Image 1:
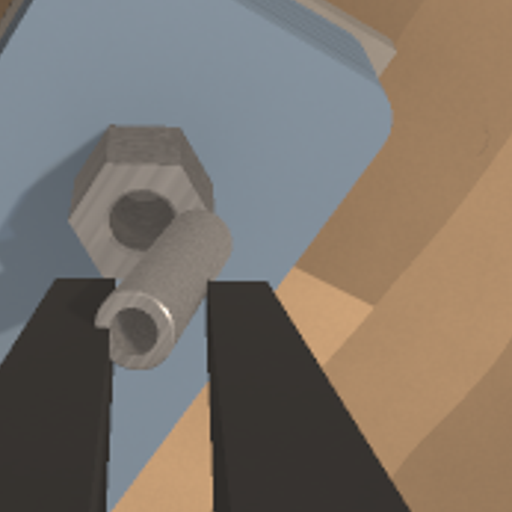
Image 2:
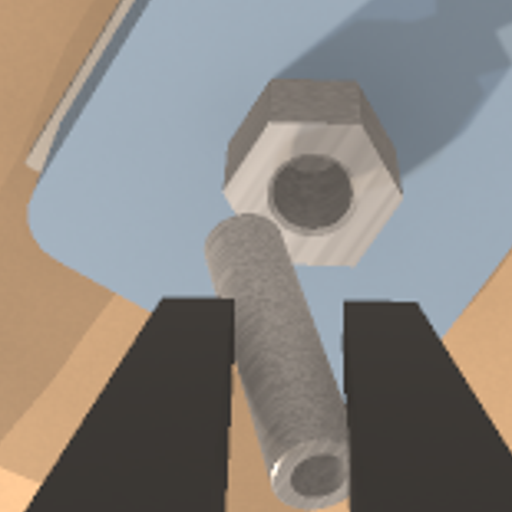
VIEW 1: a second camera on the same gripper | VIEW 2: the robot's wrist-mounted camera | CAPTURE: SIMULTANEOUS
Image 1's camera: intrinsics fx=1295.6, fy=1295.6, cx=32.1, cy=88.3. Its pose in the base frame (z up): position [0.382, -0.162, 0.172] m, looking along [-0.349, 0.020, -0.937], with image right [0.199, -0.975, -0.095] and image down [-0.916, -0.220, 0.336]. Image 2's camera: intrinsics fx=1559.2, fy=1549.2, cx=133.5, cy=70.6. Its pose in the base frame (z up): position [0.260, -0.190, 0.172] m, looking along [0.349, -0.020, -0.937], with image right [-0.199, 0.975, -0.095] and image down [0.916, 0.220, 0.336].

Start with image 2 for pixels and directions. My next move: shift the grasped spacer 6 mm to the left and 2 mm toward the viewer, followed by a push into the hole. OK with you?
Not yet. That move goes the wrong way. Tilt the grasped spacer's tail end 12.8 deg to the left and 10.1 deg toward the viewer, pivoting on its tip. Move the grasped spacer 6 mm to the right and 2 mm toward the viewer. Then slide it straight in.
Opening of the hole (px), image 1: (141, 223)
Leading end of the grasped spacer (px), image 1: (199, 241)
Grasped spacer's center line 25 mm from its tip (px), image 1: (145, 316)
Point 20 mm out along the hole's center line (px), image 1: (138, 310)
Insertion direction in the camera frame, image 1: [0.10, -0.34, 0.94]
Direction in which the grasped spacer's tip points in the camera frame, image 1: [0.31, -0.16, 0.94]
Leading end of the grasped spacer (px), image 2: (243, 246)
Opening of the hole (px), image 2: (312, 195)
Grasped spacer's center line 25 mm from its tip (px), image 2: (306, 436)
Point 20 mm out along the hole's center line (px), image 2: (315, 295)
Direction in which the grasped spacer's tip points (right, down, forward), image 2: [-0.13, -0.49, 0.86]
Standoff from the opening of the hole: 8 mm
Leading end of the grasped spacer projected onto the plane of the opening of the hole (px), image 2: (245, 210)
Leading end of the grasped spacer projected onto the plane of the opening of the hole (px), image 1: (197, 211)
